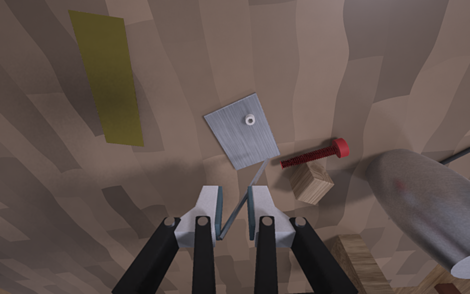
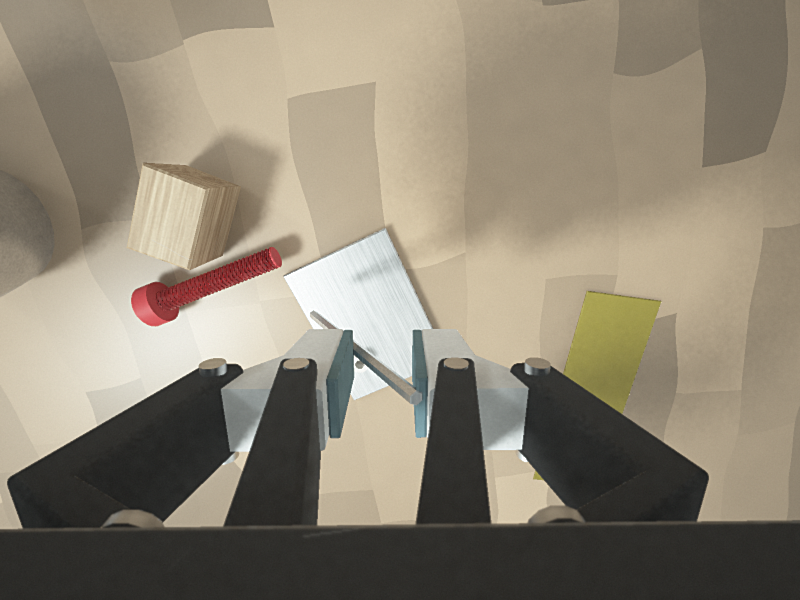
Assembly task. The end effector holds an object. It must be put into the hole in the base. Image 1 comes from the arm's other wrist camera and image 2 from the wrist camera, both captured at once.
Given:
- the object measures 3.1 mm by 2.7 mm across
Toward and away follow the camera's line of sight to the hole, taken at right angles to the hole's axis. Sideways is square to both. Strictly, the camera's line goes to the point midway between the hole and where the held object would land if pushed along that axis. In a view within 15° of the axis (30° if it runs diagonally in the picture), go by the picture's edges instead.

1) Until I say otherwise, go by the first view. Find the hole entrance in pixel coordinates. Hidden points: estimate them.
(250, 120)

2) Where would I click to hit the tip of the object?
(268, 159)

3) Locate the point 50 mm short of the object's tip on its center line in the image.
(236, 211)

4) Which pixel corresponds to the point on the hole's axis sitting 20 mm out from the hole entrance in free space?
(252, 134)

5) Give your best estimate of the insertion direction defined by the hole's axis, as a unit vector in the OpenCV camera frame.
[0.00, -0.55, 0.84]

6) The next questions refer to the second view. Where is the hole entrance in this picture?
(359, 364)

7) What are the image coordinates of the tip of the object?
(313, 314)

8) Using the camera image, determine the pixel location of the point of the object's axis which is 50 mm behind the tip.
(378, 367)

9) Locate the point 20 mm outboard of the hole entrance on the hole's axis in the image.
(353, 392)

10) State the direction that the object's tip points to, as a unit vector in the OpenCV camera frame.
[-0.49, -0.20, 0.85]

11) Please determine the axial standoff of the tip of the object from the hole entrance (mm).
13 mm

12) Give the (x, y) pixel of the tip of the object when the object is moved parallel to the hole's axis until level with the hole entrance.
(320, 302)

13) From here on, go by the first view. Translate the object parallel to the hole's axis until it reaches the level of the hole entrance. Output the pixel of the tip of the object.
(265, 149)

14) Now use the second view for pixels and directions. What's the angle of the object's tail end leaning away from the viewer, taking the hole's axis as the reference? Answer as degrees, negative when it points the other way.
-15

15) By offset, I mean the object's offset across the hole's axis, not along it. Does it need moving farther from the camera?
Yes.

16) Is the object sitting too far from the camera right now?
No

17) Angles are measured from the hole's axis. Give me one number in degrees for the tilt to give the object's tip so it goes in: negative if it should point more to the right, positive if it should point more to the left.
-25°
